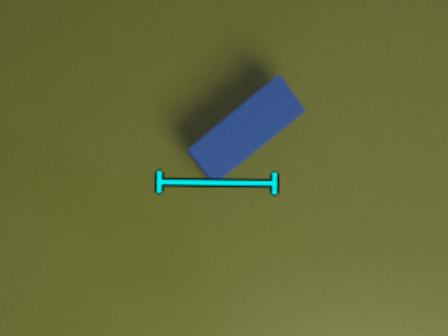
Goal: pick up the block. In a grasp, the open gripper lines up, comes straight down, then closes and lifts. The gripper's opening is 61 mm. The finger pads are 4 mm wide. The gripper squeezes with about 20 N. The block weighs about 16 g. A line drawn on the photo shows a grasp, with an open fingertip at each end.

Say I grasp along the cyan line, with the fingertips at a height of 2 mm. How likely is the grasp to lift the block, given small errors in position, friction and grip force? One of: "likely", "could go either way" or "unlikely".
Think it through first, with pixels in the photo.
Open fingertips: (159, 182) and (274, 183)
Way in: clear.
The fingers overlap it by 12 mm from their tips.
They only catch its edge, so the first finger pushes it aside.
Answer: unlikely
